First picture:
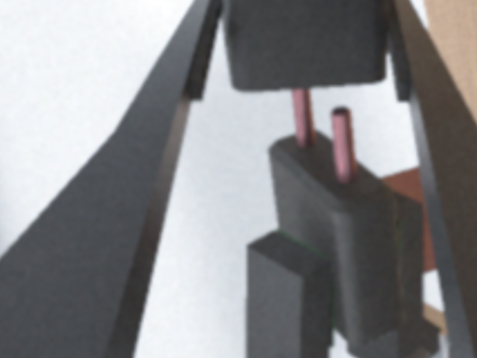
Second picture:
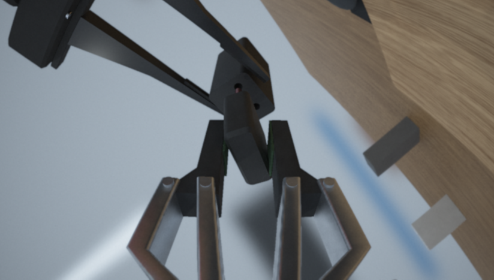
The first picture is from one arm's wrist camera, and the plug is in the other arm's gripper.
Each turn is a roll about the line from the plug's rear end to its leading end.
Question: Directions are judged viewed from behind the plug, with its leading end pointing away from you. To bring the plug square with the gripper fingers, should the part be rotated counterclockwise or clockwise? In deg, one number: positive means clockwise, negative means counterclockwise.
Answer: +19

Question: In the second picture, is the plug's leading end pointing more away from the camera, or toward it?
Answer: away

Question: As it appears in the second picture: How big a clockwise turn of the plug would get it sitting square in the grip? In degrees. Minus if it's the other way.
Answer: +19

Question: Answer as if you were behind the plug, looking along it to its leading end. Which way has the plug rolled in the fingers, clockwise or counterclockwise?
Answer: counterclockwise
